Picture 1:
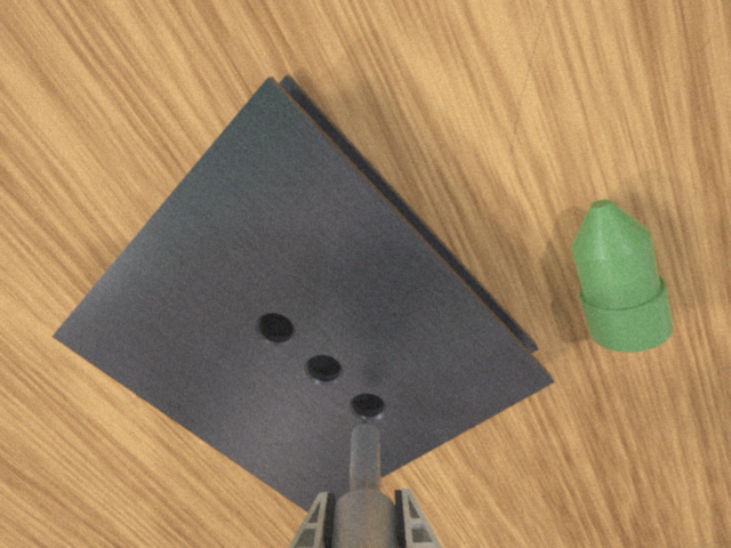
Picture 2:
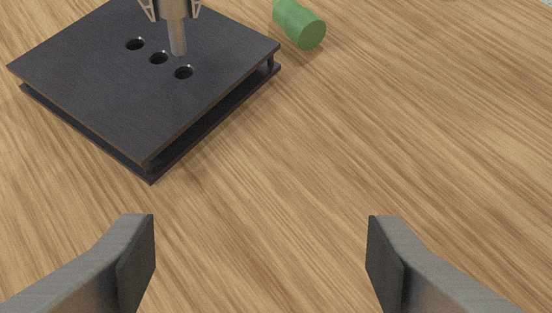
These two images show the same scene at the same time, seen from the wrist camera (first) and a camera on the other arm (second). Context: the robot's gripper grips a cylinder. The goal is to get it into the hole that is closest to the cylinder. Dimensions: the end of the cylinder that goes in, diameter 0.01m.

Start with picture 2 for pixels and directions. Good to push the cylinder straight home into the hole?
No. Tilt the cylinder's back end 4.4° to the left and 2.2° toward the viewer, pivoting on its leading end. Shift the cylinder 2.2 mm toward the viewer. Then push it straight in.
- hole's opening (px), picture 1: (367, 407)
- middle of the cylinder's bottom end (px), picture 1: (365, 421)
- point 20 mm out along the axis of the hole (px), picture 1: (364, 449)
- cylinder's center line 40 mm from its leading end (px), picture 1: (364, 524)
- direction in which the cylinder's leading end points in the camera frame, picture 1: [0.00, -0.41, 0.91]
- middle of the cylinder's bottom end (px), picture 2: (180, 58)
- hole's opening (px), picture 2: (183, 71)
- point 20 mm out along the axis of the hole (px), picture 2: (177, 48)
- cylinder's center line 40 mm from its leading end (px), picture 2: (172, 5)
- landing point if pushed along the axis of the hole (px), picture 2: (182, 69)
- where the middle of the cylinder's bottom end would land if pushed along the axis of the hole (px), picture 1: (367, 403)
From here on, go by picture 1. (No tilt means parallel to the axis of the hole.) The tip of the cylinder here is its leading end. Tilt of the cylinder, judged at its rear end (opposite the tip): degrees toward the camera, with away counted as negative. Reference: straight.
3.1°
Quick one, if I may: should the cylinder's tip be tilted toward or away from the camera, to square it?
Toward
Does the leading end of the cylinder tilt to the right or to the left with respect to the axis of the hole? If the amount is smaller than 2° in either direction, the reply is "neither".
left
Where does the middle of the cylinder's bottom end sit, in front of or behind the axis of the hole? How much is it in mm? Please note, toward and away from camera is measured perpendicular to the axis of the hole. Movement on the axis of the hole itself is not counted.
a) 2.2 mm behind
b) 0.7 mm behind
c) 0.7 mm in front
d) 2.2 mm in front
d
